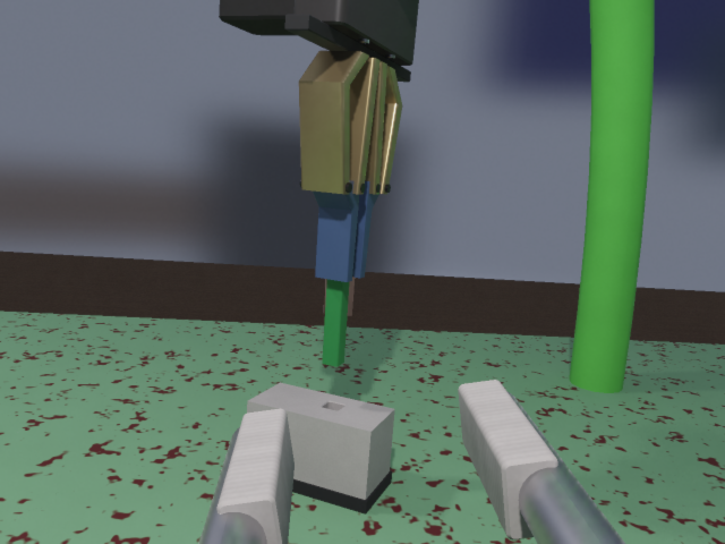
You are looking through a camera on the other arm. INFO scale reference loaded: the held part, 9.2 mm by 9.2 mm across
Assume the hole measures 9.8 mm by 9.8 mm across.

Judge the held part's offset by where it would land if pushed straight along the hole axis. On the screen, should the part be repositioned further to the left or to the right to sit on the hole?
It should be repositioned further to the right.
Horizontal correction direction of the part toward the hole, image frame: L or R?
R
